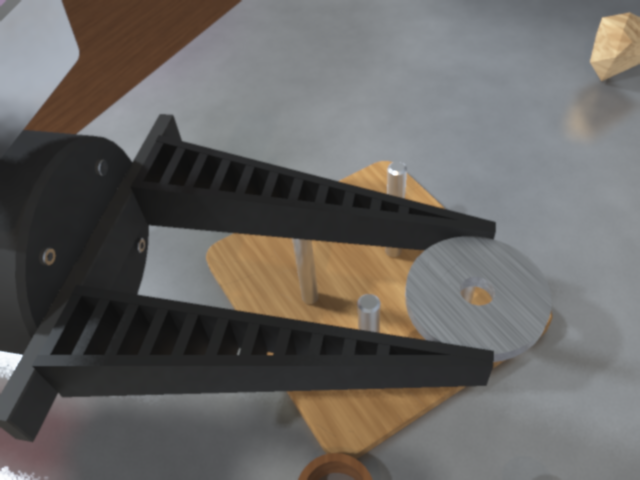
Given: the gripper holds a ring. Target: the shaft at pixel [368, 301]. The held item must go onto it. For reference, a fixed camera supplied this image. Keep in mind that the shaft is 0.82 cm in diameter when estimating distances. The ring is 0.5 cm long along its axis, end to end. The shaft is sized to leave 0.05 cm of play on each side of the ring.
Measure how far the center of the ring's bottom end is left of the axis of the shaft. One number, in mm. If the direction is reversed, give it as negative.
-32
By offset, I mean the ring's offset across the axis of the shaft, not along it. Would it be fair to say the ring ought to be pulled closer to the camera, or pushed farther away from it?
pushed
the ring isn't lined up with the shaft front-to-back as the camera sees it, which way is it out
forward, toward the camera
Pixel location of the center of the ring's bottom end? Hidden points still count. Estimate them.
(474, 300)
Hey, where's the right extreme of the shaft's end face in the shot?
(377, 302)
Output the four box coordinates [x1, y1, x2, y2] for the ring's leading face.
[405, 246, 546, 362]
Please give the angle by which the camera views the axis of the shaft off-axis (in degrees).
32.9°
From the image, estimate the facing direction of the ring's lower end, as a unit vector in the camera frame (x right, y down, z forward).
[0.08, 0.63, 0.77]
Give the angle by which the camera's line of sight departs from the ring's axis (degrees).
34.5°
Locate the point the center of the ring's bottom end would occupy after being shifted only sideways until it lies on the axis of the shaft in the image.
(368, 231)
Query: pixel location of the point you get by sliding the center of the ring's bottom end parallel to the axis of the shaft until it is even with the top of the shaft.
(458, 366)
